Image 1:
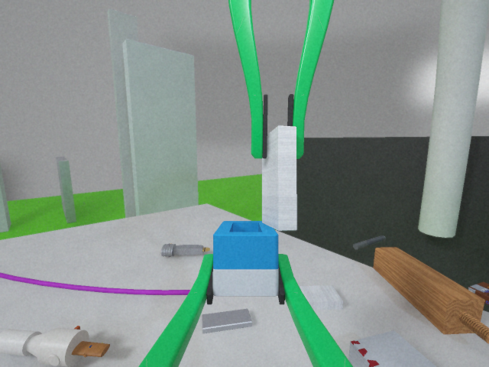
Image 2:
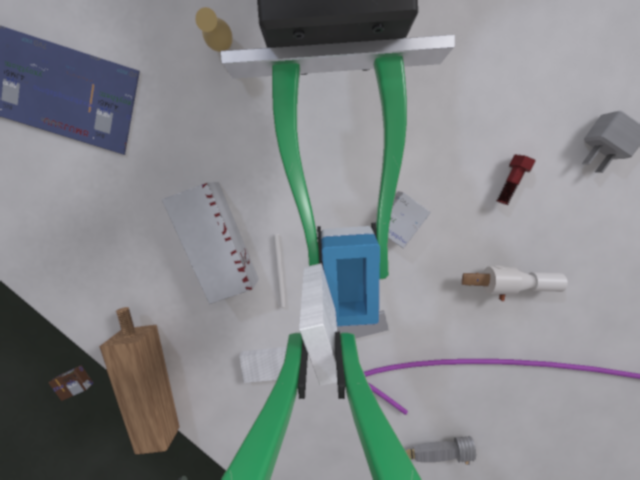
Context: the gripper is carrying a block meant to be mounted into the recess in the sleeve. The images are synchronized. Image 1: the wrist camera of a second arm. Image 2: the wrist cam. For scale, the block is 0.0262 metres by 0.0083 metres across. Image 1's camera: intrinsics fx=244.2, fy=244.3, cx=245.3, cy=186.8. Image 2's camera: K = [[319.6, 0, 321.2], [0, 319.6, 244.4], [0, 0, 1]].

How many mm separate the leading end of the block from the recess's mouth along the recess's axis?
0.2 mm
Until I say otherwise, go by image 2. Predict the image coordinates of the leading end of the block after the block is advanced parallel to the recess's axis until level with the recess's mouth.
[319, 288]
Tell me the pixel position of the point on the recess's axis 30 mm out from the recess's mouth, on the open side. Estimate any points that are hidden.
[360, 328]
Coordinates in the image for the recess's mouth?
[352, 288]
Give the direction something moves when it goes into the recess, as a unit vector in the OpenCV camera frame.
[-0.02, -0.40, 0.92]
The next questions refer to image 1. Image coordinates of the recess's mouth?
[245, 226]
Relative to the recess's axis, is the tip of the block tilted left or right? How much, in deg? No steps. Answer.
0 deg
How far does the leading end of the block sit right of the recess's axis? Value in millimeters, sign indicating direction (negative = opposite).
+15.3
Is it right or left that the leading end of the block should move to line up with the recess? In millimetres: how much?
15.3 mm left
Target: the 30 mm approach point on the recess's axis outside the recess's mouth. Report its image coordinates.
[245, 164]
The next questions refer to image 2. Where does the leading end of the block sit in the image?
[320, 289]
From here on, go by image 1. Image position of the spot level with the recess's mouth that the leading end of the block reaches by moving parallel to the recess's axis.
[277, 226]
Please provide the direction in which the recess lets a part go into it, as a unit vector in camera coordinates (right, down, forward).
[0.00, 1.00, -0.02]
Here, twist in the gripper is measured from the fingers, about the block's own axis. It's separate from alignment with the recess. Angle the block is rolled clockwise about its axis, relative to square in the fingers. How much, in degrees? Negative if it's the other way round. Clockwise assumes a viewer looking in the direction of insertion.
-15
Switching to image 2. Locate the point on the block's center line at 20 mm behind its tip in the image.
[320, 314]
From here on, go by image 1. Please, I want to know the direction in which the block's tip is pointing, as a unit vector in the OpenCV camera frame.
[0.00, 1.00, -0.02]
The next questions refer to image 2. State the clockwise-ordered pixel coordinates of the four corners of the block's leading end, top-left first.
[303, 267], [321, 263], [335, 309], [318, 313]
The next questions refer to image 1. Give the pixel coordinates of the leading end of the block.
[277, 226]
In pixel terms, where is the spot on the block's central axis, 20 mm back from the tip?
[277, 184]
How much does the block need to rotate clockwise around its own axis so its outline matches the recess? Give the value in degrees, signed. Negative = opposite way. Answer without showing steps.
+11
